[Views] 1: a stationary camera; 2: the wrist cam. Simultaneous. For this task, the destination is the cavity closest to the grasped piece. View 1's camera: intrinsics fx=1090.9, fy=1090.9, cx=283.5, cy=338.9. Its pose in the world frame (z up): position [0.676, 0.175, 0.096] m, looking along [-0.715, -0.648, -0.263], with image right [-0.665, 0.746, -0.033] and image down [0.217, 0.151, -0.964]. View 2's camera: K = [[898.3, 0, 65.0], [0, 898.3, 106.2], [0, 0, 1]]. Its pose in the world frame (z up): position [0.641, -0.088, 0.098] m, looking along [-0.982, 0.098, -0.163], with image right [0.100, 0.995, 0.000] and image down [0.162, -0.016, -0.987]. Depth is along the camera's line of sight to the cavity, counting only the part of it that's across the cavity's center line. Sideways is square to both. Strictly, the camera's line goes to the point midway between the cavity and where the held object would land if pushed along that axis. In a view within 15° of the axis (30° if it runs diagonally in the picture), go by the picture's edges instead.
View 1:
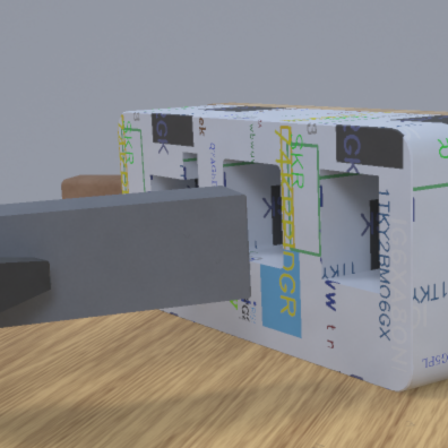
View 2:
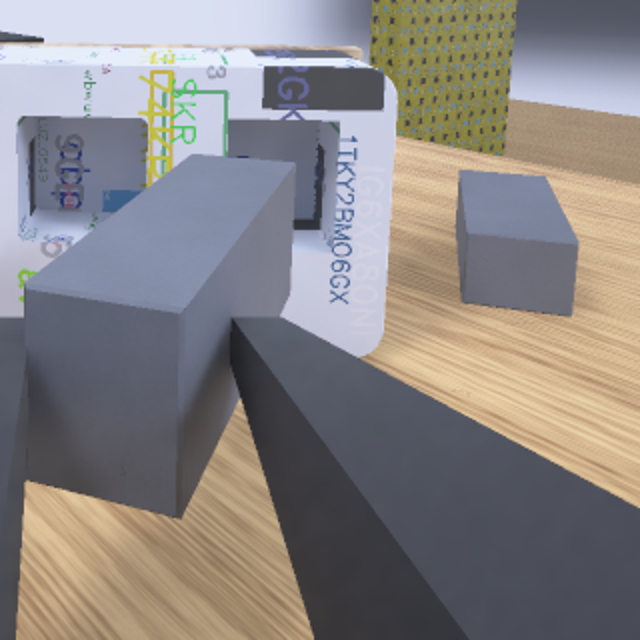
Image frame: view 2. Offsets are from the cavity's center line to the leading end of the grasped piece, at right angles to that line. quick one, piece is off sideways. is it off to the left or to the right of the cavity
to the left

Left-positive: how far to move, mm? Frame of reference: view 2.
-11.1 mm

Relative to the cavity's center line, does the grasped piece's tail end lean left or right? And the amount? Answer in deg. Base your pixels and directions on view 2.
Left, 15.7°

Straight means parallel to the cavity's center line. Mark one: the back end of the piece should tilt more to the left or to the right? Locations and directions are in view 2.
right

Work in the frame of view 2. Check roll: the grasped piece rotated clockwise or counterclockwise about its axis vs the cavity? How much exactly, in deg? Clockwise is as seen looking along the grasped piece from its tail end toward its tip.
0.0°
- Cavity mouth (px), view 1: [349, 230]
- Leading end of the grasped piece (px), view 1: [237, 240]
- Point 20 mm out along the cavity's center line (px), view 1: [292, 239]
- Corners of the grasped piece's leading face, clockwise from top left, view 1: [224, 187], [246, 196], [251, 295], [229, 281]
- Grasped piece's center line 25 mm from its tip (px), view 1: [148, 249]
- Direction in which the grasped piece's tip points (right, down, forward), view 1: [0.94, -0.13, 0.31]
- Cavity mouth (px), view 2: [281, 186]
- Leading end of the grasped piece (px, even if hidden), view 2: [241, 222]
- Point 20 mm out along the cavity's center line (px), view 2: [292, 209]
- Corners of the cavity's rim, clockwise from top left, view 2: [228, 118], [340, 120], [333, 253], [224, 249]
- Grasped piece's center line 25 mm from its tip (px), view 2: [211, 259]
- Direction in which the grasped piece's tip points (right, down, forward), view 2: [0.40, -0.16, 0.90]
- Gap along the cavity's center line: 30.0 mm
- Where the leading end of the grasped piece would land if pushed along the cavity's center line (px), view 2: [231, 186]
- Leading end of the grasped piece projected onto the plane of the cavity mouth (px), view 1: [323, 227]
